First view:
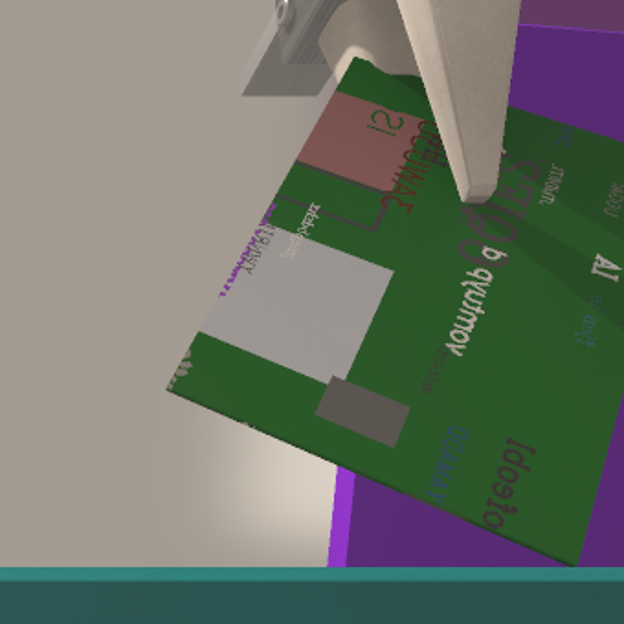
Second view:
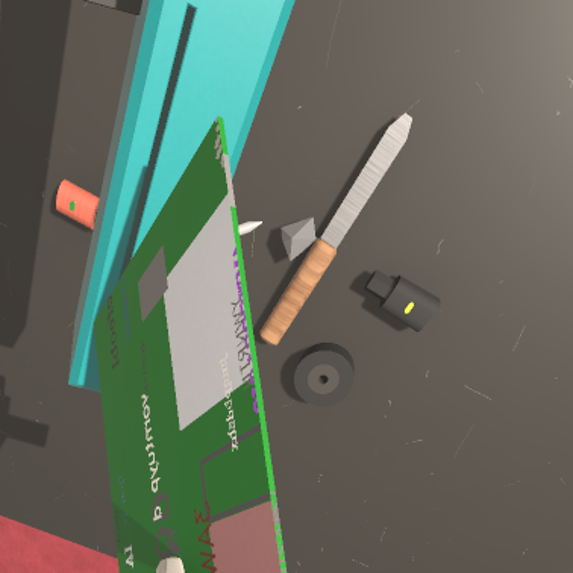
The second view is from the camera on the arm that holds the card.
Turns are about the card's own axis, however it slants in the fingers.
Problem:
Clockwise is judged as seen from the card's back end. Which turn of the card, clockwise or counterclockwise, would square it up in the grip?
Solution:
counterclockwise
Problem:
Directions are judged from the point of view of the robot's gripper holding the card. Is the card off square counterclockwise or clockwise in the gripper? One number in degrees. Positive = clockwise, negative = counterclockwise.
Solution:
8.6
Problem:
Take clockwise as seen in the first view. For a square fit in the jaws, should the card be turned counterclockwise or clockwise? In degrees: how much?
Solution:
8.6° clockwise
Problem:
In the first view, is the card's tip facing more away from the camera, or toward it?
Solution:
toward
